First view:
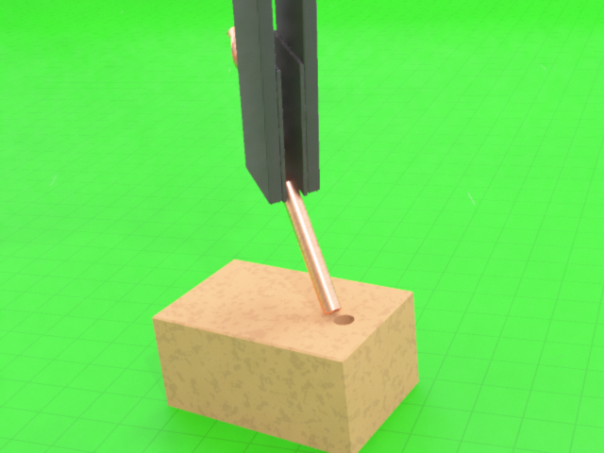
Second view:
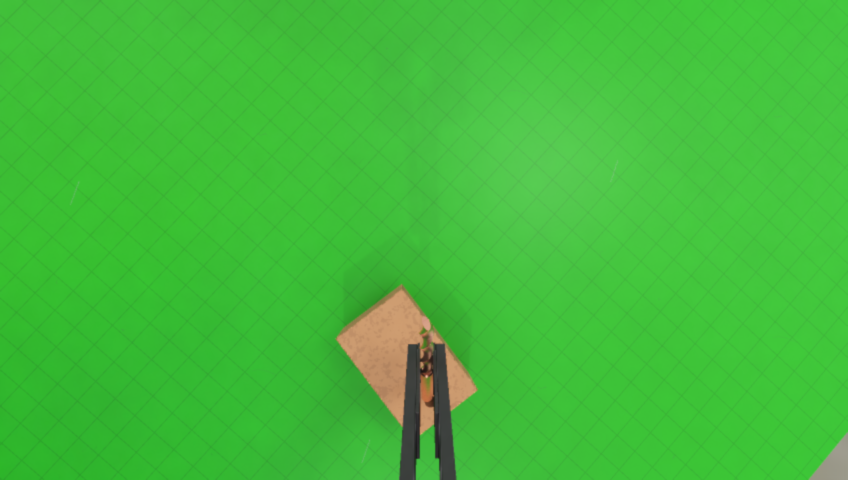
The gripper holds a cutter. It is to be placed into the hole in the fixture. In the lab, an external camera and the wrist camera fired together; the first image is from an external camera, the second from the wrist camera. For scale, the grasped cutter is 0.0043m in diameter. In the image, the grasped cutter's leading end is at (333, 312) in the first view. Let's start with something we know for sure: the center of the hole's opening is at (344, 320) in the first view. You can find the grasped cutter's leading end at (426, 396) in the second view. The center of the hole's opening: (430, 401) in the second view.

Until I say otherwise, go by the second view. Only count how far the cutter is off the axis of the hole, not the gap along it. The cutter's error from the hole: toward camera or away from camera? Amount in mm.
Toward camera, 2.6 mm.
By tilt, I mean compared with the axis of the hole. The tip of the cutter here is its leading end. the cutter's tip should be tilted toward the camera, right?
yes
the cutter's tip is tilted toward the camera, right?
no
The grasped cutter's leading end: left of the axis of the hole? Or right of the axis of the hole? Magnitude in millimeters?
left, 1.0 mm
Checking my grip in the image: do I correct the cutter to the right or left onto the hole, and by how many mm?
Right, 1.0 mm
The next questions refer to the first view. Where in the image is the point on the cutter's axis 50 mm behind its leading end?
(258, 103)
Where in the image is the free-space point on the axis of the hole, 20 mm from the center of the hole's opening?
(336, 235)
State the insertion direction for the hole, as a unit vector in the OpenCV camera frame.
[0.10, 0.92, 0.39]
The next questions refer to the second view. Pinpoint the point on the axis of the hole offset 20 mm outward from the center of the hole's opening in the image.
(434, 421)
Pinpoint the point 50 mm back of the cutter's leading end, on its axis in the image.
(426, 349)
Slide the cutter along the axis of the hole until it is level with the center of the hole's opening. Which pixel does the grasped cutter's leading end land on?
(426, 395)
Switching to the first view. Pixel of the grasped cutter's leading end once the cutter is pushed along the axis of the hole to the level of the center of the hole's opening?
(333, 317)
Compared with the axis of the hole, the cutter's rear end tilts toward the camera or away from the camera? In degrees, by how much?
away, 31°
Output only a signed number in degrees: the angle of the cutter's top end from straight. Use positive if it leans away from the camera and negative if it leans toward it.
31
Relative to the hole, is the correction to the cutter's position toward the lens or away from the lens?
Toward the lens
